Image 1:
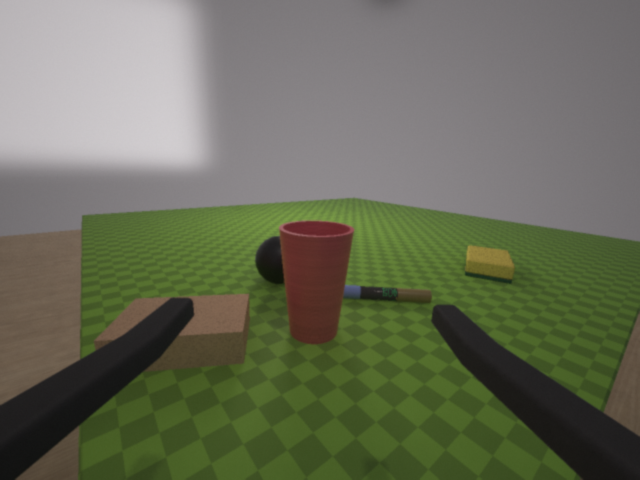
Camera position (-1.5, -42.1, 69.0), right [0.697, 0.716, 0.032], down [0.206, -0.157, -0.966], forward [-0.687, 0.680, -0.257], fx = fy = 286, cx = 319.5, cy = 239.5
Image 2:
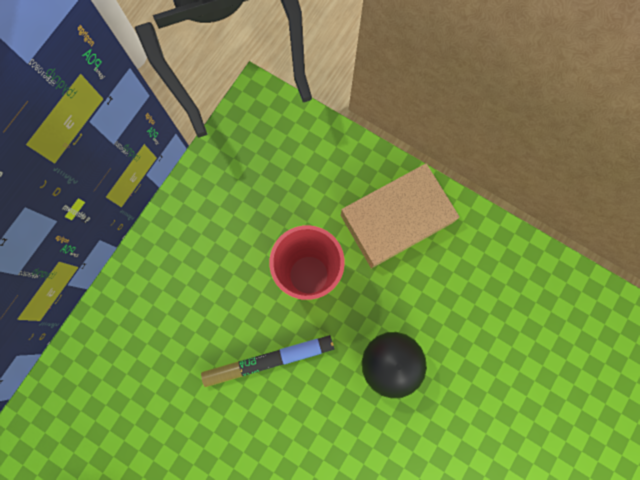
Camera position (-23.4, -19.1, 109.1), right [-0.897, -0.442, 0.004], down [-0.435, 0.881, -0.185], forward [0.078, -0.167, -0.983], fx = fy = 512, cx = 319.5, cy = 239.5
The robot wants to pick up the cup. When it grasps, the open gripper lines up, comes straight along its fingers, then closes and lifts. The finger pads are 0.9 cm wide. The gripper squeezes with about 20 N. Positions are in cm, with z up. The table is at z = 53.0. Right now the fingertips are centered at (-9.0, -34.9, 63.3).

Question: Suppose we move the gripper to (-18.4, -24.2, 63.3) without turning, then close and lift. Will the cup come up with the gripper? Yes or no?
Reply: Yes

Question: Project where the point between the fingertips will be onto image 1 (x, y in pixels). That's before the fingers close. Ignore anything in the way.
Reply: (329, 231)
